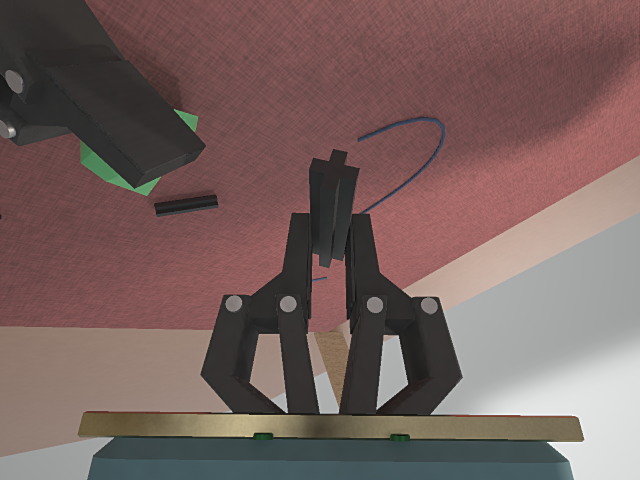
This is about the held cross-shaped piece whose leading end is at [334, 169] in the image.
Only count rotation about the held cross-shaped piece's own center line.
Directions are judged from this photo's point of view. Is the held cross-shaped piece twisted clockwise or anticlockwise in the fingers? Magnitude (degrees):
15° clockwise
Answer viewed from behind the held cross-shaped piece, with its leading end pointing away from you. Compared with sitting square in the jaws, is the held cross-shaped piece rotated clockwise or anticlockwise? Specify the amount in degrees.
15° anticlockwise
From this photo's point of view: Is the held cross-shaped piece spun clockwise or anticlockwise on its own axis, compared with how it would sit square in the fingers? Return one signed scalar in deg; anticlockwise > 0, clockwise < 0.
-15
